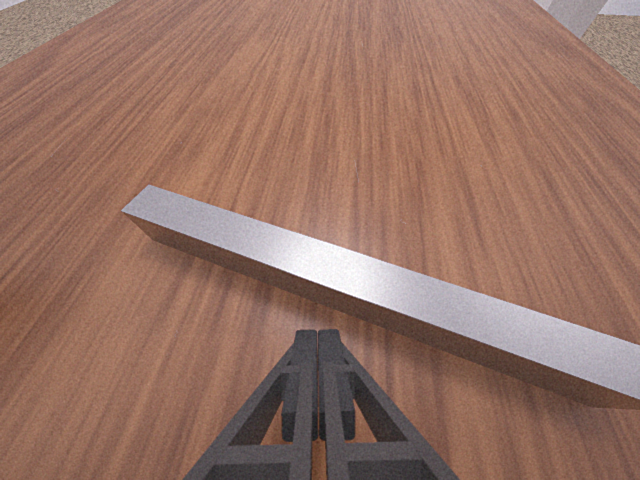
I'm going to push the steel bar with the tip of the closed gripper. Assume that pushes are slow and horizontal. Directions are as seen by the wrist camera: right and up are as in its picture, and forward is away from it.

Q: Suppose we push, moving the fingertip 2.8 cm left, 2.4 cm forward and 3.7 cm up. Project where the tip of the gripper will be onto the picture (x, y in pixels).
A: (261, 244)

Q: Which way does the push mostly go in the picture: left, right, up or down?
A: up

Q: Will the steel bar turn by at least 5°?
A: Yes.
